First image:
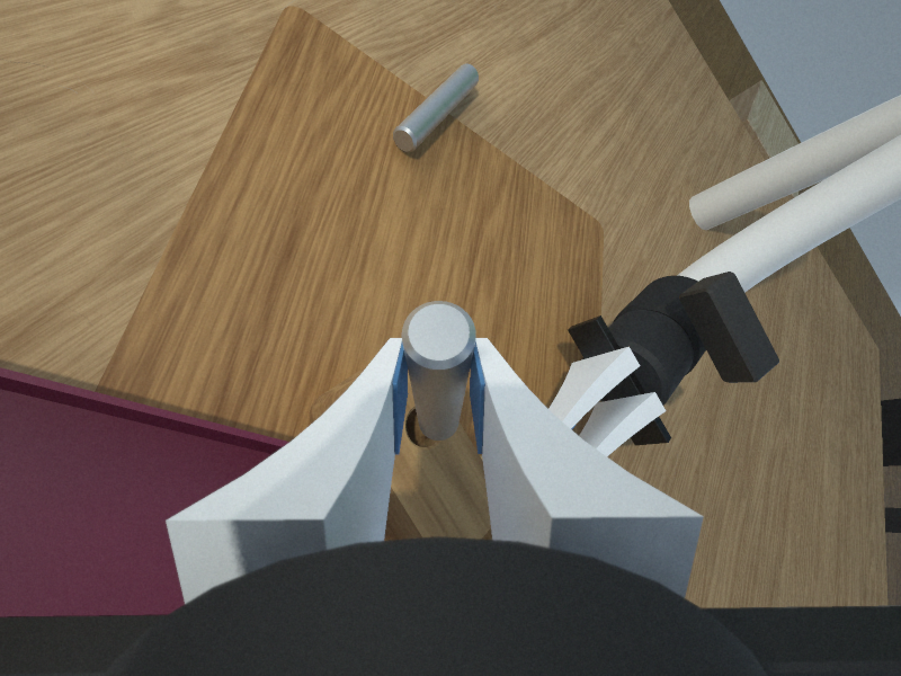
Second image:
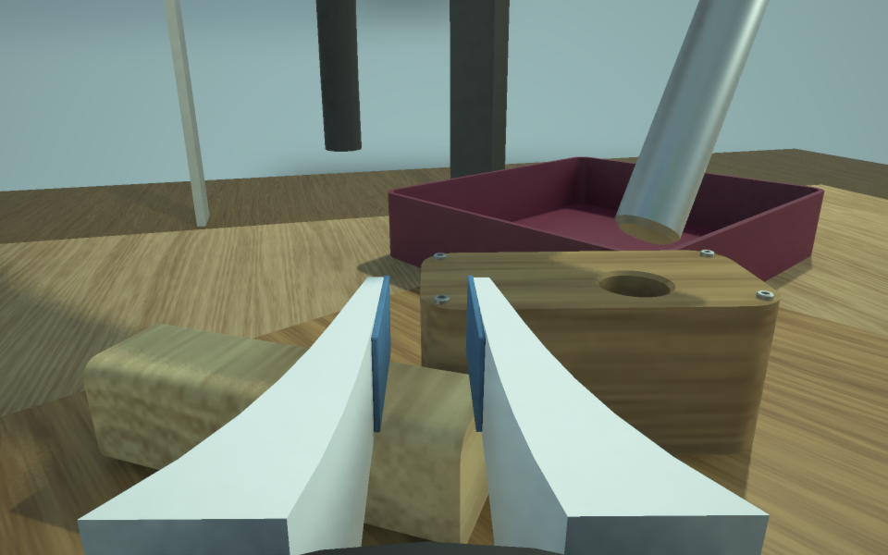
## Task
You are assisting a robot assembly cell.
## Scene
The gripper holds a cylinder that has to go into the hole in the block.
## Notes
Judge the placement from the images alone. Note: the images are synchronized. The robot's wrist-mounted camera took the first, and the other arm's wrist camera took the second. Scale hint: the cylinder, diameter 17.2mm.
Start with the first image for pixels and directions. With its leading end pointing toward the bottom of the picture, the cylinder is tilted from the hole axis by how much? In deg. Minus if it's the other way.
11
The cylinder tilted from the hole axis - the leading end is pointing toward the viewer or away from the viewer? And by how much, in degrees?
Away, 32°
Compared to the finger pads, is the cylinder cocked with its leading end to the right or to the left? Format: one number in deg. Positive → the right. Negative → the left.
0
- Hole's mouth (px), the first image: (425, 426)
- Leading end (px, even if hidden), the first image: (438, 421)
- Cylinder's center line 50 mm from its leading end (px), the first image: (438, 389)
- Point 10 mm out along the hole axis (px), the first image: (437, 424)
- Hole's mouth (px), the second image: (634, 283)
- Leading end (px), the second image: (644, 234)
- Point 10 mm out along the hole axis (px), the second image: (638, 247)
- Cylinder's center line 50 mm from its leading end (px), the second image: (709, 63)
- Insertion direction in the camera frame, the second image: [0.01, 0.94, 0.34]
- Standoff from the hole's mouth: 13.3 mm
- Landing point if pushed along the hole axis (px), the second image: (639, 282)
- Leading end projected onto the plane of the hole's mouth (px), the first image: (422, 424)
